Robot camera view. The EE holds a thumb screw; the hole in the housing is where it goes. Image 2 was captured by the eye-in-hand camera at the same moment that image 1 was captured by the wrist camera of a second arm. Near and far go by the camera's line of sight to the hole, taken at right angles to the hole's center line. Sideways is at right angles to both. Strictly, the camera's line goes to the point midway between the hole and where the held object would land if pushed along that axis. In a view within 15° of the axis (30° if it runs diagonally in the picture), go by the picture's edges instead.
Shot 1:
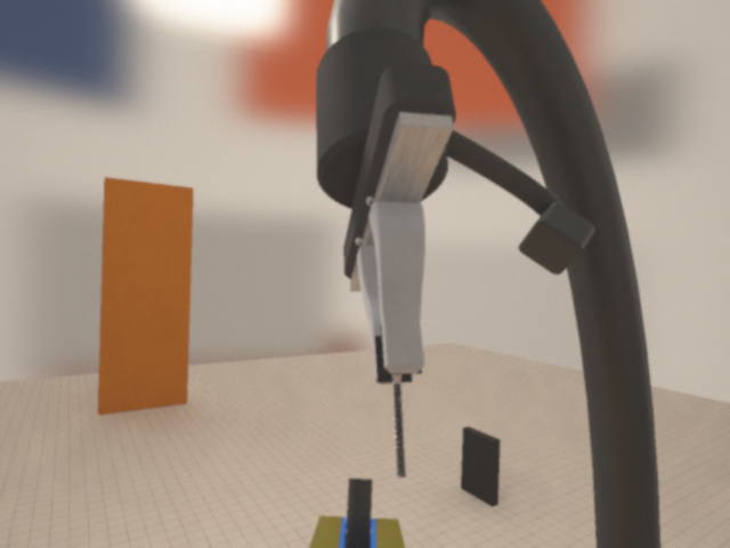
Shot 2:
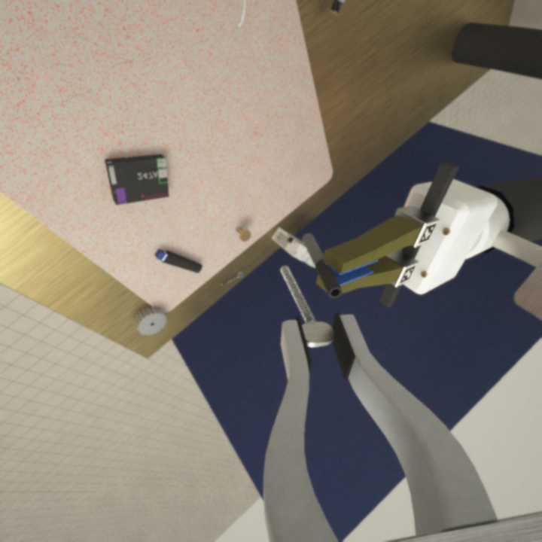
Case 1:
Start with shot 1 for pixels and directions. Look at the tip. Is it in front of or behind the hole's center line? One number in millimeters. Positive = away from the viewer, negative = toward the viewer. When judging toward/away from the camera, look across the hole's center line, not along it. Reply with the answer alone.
30

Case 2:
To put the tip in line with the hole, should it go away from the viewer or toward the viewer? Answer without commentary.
Toward

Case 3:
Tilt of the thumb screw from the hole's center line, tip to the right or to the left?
Right

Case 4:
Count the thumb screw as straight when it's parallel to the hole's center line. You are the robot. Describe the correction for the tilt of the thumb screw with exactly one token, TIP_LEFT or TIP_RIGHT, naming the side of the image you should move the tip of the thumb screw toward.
TIP_LEFT

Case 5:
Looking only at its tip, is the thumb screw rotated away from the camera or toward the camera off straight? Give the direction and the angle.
Away from the camera, 8°
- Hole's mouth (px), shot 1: (360, 478)
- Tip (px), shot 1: (401, 477)
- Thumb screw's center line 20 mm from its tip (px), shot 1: (398, 420)
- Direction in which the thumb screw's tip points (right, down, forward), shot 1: [0.03, 0.96, -0.29]
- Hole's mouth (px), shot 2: (335, 292)
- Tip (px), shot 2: (284, 268)
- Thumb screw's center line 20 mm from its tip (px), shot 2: (299, 299)
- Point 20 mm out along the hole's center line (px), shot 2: (349, 320)
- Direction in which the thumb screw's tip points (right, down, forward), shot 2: [-0.29, -0.65, 0.70]
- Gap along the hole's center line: 1 mm
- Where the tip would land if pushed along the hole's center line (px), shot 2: (283, 267)
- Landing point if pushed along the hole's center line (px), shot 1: (401, 480)

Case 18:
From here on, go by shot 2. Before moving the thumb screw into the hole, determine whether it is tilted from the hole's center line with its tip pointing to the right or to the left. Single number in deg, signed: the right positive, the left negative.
-5

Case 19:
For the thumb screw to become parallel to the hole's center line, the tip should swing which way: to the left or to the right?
Right

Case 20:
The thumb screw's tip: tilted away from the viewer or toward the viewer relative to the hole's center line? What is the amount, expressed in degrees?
7° toward
